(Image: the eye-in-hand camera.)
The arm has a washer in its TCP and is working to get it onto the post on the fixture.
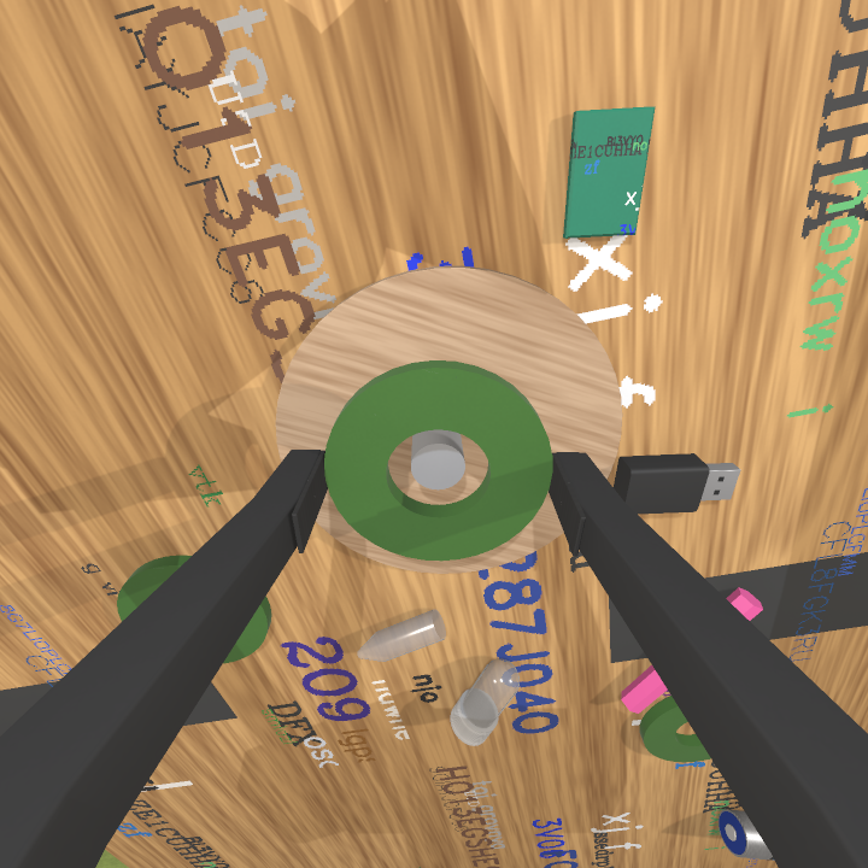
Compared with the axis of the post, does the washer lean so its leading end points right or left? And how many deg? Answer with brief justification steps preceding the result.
Leading end at [438, 464]
10 mm back along its center line: [438, 486]
If it were straight, that would be at [439, 486]
The difference has a component of 1.1 px left
At about 4.18 px/mm, that's 1.1 / 4.18 = 0.3 mm
Its tail end leans asin(0.3 / 10) = 2° that way, so its leading end points right
So: right, 2°
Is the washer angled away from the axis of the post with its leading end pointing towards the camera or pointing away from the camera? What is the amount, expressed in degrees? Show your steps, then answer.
If it were straight, the washer would be seen about 32° from end-on
It's seen about 32° from end-on
Its tail end leans 32 - 32 = 0°
So: 0°
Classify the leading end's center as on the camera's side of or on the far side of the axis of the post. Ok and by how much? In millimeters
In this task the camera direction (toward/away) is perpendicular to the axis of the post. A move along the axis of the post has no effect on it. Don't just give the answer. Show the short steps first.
Leading end at [438, 464], post at [438, 467]
Gap along the axis ≈ 7.4 mm
Pushed straight on, it lands at [437, 450]
Its miss has a component of 17.2 px towards the camera
Scale that way ≈ 3.09 px/mm
Offset = 17.2 / 3.09 = 5.6 mm
So: camera's side, 5.6 mm
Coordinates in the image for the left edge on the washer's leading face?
[330, 468]
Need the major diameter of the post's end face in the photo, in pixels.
54 px
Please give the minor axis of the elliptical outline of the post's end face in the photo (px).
46 px
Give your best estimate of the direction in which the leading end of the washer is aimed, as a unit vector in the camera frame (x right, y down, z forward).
[0.01, -0.47, 0.88]
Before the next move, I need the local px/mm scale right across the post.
3.6
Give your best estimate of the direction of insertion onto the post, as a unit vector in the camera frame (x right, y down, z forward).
[-0.02, -0.47, 0.88]
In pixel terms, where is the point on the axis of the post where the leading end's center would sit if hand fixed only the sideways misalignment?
[438, 482]
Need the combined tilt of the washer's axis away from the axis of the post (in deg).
2°
